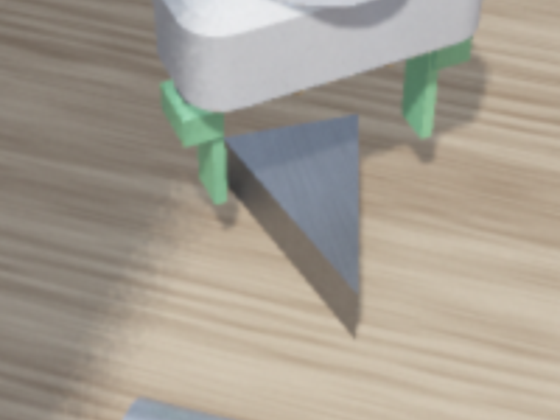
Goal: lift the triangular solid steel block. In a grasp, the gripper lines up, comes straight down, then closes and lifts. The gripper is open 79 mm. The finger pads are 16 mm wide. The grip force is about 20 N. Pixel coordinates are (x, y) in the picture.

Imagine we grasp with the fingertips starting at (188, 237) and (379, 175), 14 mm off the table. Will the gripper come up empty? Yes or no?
No
